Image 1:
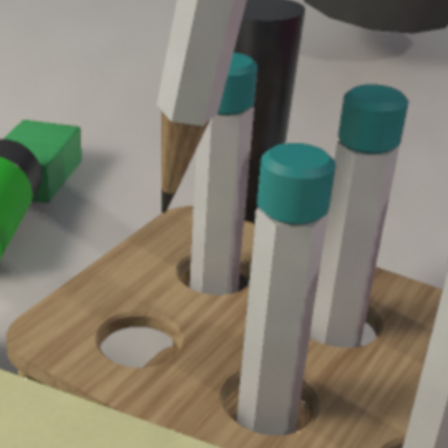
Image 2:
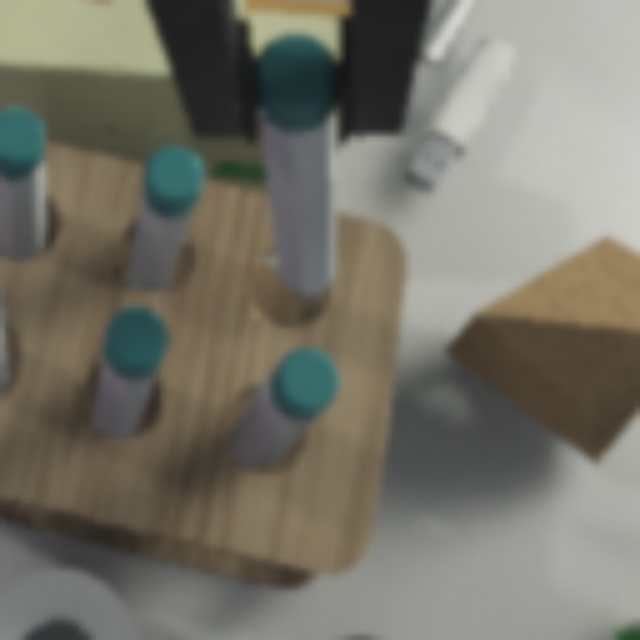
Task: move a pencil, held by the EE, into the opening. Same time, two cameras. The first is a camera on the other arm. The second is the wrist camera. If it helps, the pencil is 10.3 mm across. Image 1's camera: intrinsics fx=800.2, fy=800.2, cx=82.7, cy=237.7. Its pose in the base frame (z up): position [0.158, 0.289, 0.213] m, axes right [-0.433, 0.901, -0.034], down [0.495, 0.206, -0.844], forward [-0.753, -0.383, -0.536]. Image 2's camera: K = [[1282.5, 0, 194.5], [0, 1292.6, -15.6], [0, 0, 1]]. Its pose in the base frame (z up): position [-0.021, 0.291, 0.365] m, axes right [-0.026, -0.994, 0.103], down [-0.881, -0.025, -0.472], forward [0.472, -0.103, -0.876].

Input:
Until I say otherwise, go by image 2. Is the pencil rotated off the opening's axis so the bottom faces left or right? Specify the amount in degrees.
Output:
right, 11.4 degrees

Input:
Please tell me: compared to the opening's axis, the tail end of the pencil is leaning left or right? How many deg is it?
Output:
left, 11.4 degrees

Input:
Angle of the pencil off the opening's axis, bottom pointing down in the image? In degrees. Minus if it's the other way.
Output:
4.6

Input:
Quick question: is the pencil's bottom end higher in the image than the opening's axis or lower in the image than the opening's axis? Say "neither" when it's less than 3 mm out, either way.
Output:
lower

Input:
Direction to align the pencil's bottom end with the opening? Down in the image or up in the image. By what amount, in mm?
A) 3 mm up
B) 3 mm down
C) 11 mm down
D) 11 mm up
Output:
D

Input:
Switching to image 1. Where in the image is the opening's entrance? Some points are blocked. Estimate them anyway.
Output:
(139, 337)

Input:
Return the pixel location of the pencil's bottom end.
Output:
(163, 211)

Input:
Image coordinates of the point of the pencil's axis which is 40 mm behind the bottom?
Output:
(208, 13)

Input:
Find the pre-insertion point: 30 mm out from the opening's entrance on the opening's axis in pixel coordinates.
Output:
(139, 202)

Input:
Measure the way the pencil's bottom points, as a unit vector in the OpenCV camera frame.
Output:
[-0.11, 0.74, 0.66]

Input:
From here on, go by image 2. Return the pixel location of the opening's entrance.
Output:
(289, 287)

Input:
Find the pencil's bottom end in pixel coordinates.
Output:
(310, 312)

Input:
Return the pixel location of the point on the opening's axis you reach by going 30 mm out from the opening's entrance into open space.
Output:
(316, 242)

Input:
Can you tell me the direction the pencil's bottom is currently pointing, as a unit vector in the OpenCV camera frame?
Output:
[0.10, 0.54, 0.84]

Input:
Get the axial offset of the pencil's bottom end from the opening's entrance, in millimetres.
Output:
23 mm

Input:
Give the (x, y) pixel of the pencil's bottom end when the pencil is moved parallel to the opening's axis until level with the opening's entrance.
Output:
(289, 341)

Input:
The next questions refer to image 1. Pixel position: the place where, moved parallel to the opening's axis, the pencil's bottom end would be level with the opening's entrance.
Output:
(161, 307)

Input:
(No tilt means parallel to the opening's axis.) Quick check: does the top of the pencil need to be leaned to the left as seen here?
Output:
Yes.

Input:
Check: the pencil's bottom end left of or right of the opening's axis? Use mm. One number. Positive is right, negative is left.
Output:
4

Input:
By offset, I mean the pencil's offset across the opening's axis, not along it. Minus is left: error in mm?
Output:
4 mm
